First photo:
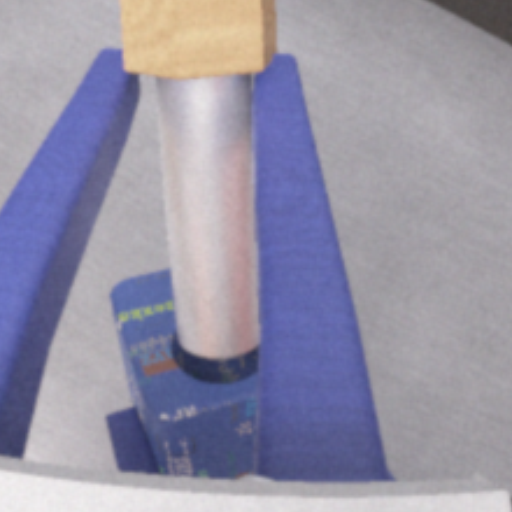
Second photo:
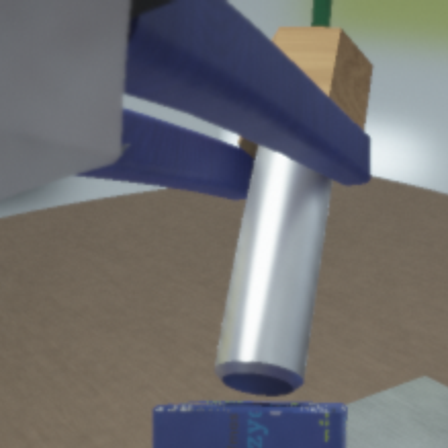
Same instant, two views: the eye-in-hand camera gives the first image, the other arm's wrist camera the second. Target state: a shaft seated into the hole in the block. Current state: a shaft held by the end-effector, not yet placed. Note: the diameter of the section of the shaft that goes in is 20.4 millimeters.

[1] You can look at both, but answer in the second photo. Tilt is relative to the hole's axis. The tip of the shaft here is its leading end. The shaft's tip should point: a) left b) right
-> b
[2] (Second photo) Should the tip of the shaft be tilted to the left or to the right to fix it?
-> The tip should be tilted to the right.
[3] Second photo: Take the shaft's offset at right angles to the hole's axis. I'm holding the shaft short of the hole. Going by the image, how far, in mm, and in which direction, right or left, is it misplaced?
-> 1.0 mm, left
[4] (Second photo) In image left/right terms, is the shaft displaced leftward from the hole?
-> Yes
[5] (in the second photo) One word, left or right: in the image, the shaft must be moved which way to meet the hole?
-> right
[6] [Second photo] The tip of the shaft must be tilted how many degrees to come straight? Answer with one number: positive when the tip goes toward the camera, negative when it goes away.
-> -17°
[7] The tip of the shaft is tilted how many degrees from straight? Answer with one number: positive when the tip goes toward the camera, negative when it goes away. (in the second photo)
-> +17°
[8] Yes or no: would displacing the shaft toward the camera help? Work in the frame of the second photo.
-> No
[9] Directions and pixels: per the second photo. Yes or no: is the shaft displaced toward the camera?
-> Yes
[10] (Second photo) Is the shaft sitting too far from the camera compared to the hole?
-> No
